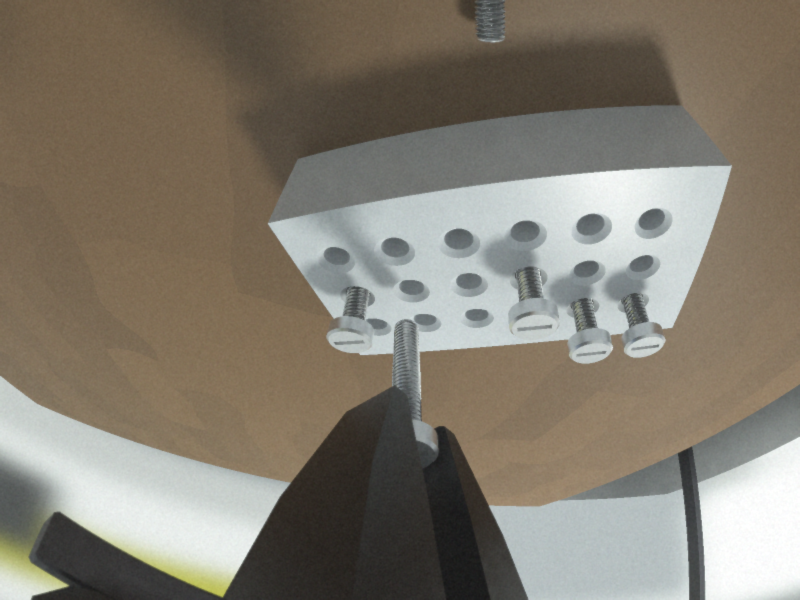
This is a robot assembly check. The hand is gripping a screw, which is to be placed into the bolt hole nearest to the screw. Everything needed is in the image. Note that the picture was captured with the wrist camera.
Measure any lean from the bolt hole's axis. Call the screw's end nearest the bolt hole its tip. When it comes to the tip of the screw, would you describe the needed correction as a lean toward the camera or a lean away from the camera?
Toward
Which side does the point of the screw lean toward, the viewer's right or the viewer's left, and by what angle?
The viewer's left, 3.3°
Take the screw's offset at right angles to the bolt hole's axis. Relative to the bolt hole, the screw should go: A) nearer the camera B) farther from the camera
A
